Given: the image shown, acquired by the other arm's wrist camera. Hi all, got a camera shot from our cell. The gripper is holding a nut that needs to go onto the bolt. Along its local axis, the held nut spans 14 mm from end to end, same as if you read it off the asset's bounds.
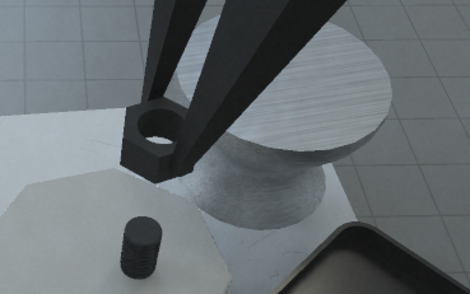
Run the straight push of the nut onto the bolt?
Yes. It's lined up and straight, so slide it straight on.
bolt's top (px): (143, 230)
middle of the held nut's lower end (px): (157, 154)
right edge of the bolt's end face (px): (161, 232)
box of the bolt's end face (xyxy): [125, 216, 161, 244]
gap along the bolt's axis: 44 mm
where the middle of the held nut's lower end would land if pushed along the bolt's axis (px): (144, 229)
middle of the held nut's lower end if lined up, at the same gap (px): (156, 154)
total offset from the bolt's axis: 0 mm
